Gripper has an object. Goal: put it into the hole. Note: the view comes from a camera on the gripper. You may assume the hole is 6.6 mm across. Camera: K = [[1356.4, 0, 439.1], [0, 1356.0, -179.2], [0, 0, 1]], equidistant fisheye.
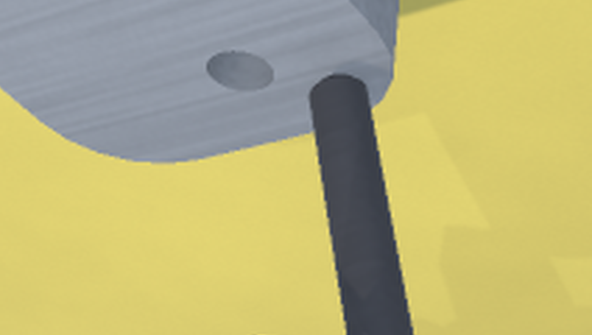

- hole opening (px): x=240, y=71

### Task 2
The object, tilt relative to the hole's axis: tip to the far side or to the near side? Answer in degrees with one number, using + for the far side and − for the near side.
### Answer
0

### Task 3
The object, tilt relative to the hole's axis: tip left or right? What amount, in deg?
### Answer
13° left

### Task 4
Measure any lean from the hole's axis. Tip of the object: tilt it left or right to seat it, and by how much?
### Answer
Right by 13°

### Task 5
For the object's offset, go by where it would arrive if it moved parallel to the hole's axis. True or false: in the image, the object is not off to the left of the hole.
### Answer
True

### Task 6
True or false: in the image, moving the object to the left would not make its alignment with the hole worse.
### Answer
True
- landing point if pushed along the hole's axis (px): x=338, y=70
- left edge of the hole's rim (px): x=206, y=66
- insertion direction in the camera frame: [0.05, -0.69, 0.72]
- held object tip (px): x=336, y=84
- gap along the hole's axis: 2 mm
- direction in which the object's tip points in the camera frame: [-0.18, -0.71, 0.68]
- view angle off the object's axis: 57°

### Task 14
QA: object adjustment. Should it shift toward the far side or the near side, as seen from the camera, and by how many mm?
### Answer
Far side, 3 mm

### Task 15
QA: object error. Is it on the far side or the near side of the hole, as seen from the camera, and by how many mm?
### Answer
Near side, 3 mm
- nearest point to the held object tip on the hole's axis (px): x=238, y=85
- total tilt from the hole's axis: 13°
